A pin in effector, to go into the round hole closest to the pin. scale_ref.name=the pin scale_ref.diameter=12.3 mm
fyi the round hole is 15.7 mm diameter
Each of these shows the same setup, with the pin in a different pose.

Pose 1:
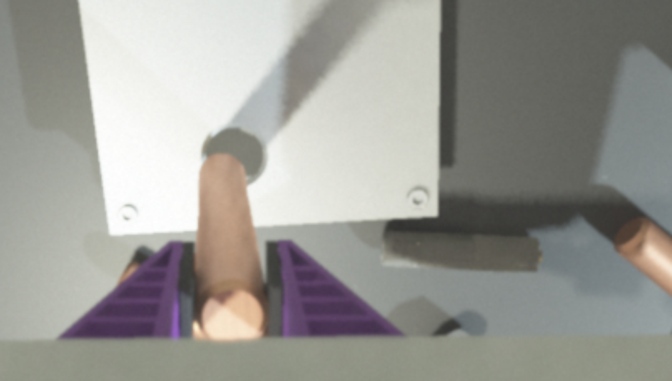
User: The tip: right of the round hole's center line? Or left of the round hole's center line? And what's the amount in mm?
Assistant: Left, 2 mm
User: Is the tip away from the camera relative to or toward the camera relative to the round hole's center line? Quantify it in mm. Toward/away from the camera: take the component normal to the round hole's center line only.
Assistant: Away, 4 mm
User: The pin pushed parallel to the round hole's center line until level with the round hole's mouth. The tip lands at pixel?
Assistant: (222,167)

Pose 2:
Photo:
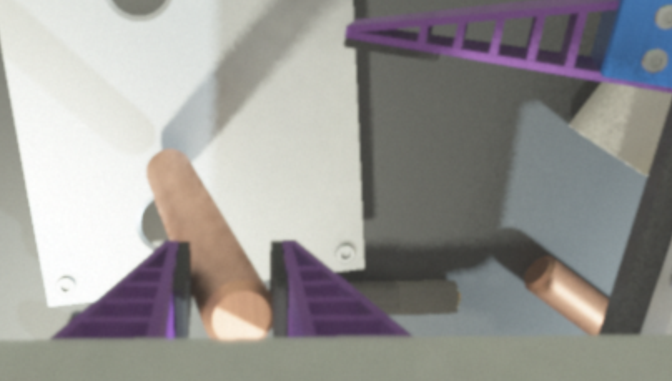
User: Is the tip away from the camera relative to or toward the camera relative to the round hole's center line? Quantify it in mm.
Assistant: Toward, 17 mm
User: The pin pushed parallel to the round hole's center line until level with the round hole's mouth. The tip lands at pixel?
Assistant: (168,162)

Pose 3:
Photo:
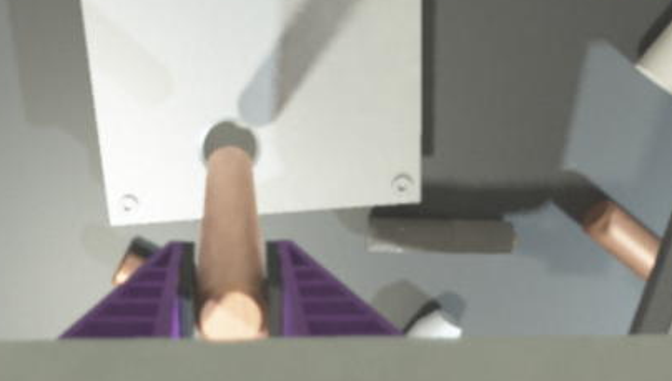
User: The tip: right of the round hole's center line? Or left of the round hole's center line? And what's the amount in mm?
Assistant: 0 mm
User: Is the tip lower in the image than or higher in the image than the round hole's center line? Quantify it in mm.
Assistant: 0 mm
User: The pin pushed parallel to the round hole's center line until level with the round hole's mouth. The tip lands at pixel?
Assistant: (229,148)
